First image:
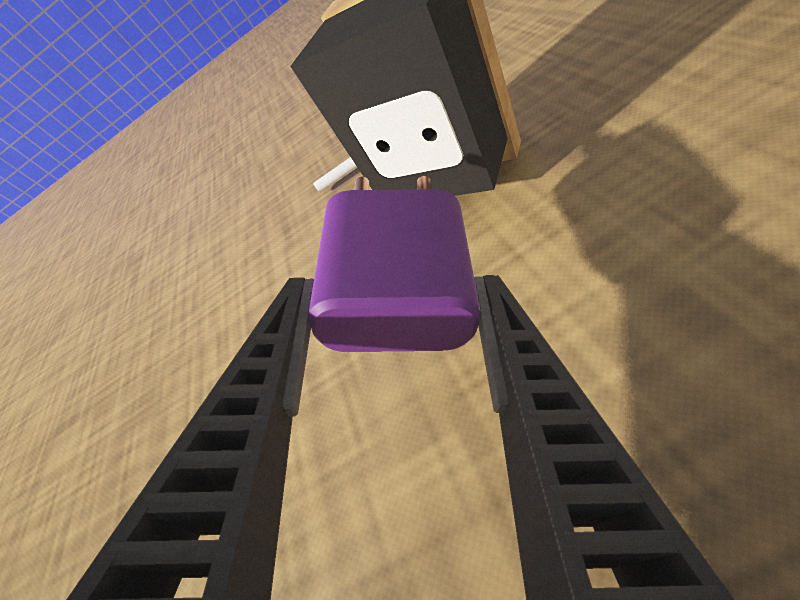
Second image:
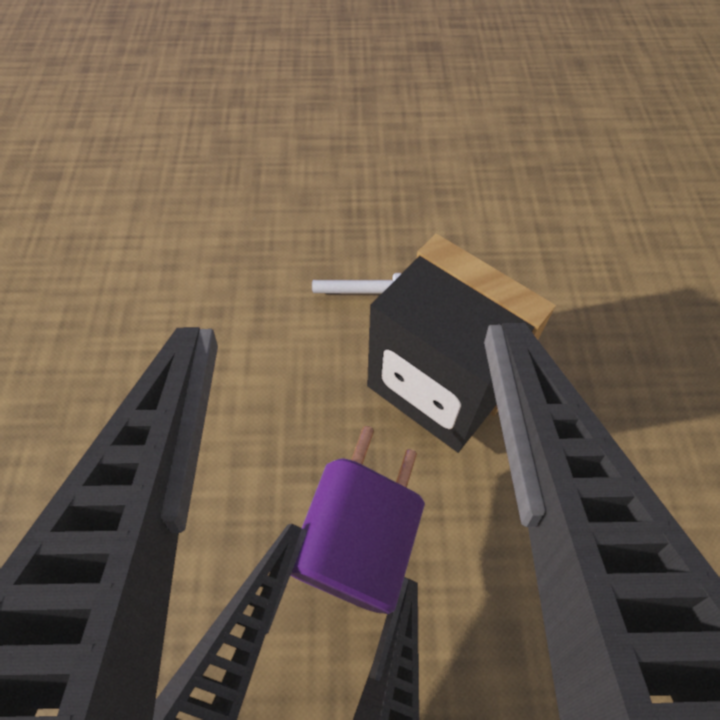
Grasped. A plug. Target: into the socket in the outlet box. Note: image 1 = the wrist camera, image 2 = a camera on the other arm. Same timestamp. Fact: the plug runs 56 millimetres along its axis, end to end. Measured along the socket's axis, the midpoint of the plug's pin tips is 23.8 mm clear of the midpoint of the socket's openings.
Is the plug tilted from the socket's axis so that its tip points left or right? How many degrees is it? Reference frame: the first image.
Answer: Left, 14°
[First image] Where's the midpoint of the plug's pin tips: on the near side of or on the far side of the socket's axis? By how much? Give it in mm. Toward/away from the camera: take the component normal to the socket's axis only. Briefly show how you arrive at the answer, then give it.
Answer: The first image: tip at (393, 181), socket at (405, 140)
The second image: tip at (390, 439), socket at (418, 390)
Let g be the gap along the axis, d the offset away from the first image's camera, and s the offset to the right in the first image
s ≈ 1.6 mm
In the first image it looks 12.2 mm out along the axis: 0.67 g + 0.75 d - 0.01 s = 12.2
In the second image it looks 20.3 mm out along the axis: 0.91 g + 0.35 d + 0.23 s = 20.3
Solving: g = 23.8 mm, d = -5.0 mm
Final answer: Near side, 5.0 mm
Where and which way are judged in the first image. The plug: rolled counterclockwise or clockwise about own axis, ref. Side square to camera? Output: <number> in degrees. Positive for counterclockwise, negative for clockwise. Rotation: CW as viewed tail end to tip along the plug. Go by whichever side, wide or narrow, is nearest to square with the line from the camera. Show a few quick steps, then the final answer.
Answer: Across its tip, its midline runs from (355, 181) to (430, 181)
Square to the camera, that would run from (355, 181) to (430, 181)
So it's rolled about 0°
Final answer: 0
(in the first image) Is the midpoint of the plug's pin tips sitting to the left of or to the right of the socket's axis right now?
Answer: Right
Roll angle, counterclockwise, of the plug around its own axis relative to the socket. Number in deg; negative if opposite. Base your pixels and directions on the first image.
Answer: -26
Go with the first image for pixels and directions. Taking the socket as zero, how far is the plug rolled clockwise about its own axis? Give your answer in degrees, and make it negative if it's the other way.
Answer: 26
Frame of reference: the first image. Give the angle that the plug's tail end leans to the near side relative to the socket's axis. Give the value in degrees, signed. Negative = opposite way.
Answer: 16
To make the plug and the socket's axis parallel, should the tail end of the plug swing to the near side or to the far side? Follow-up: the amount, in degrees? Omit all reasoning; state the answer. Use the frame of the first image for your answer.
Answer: Far side, 16°
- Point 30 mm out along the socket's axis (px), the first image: (377, 203)
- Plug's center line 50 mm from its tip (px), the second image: (345, 574)
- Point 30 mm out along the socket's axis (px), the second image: (370, 446)
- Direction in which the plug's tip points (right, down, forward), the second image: [0.32, -0.81, 0.49]
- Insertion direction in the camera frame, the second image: [0.64, -0.67, 0.39]
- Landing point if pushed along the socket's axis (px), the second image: (428, 395)
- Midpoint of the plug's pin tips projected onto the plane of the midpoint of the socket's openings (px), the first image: (414, 132)
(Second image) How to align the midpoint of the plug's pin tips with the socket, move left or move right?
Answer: Left
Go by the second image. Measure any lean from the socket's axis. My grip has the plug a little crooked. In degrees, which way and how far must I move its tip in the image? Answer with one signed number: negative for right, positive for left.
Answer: -20°
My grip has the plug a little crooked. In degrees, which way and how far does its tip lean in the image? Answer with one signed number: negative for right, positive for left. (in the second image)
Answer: 20°
